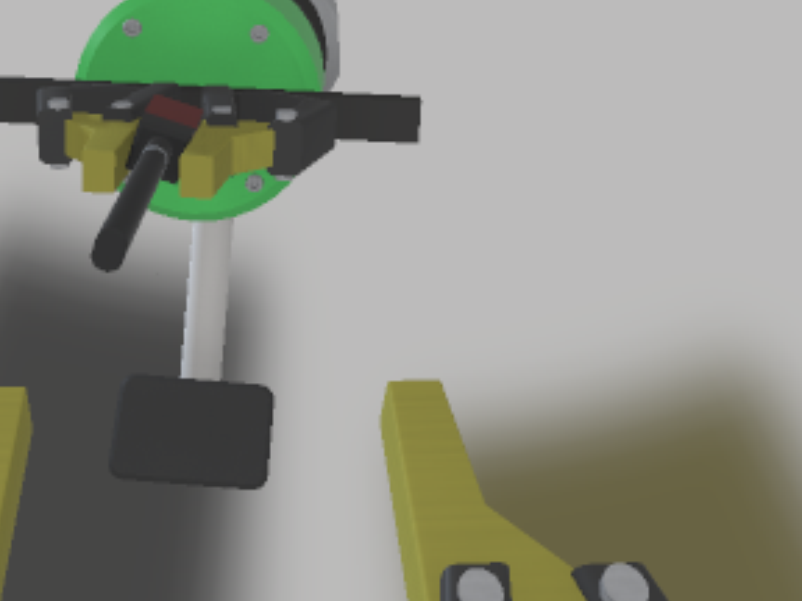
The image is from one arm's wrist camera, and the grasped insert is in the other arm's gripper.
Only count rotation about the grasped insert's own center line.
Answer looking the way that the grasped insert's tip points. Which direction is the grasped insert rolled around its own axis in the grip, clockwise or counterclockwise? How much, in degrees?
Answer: 16.9 degrees counterclockwise
